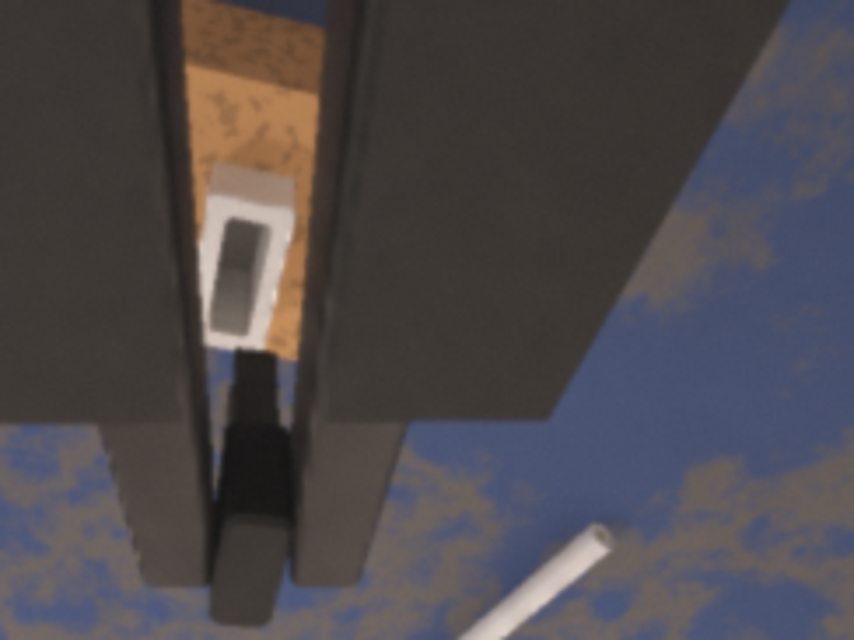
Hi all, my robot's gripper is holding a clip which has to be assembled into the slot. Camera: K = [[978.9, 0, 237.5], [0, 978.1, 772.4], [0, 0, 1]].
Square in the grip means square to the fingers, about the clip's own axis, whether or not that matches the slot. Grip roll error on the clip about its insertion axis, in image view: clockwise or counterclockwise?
clockwise
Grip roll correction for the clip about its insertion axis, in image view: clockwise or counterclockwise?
counterclockwise
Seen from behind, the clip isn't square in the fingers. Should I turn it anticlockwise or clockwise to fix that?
anticlockwise
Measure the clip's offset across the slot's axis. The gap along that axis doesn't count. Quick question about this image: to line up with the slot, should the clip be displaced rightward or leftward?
It should be displaced leftward.
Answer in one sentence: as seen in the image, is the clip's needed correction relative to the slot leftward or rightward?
Its needed correction is leftward.
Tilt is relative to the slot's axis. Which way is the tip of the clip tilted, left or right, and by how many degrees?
Left, 2 degrees
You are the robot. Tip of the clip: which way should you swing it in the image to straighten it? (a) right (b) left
a
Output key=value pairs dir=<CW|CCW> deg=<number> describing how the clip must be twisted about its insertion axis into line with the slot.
dir=CW deg=3
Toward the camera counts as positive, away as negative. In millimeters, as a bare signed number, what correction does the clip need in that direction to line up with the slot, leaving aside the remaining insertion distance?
9
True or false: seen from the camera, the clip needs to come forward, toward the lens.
True
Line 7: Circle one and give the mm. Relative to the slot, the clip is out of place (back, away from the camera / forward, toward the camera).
Back, away from the camera, 9 mm
